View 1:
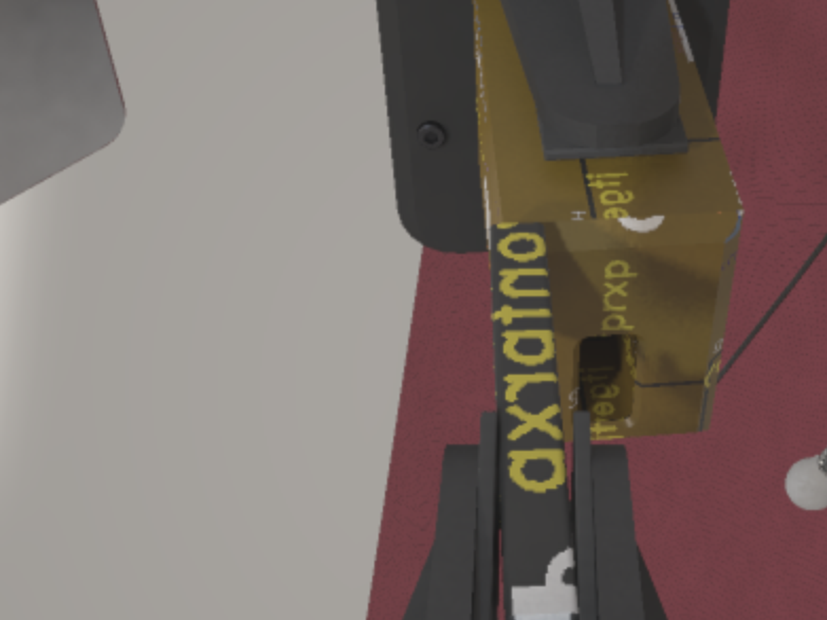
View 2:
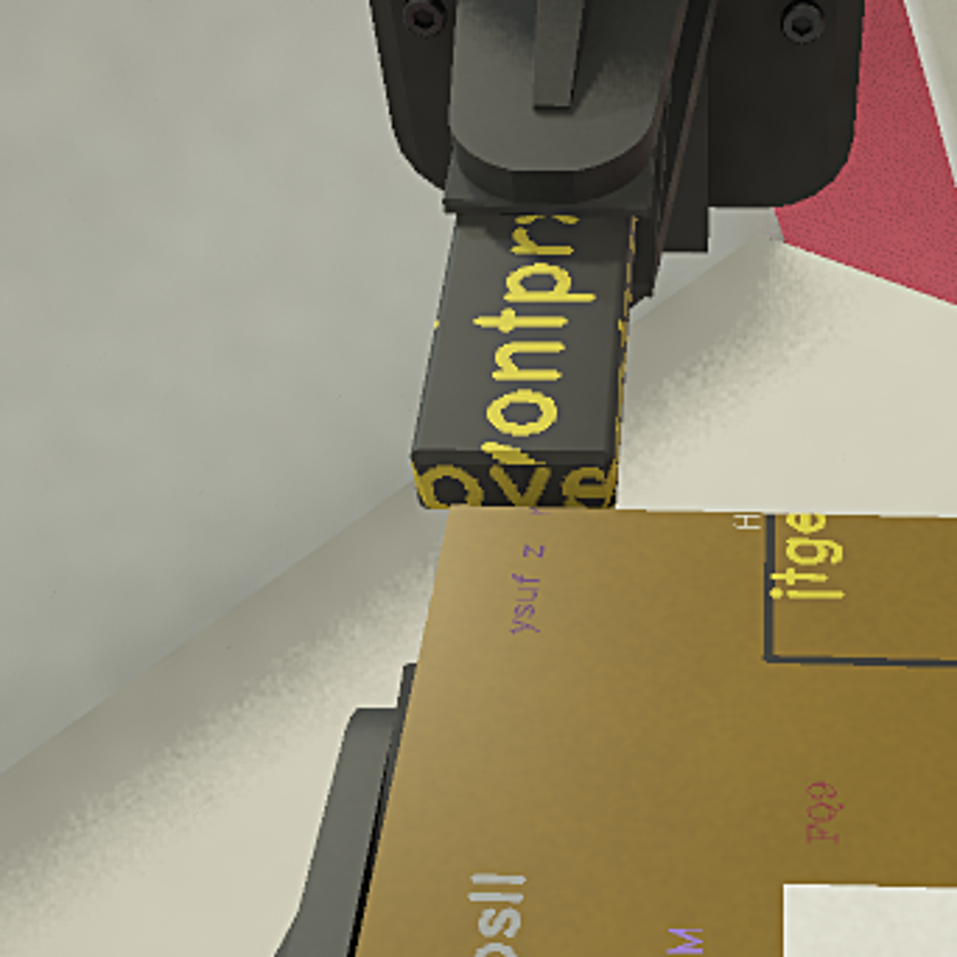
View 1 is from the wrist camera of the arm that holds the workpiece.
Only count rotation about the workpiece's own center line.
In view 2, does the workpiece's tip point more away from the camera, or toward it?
Toward
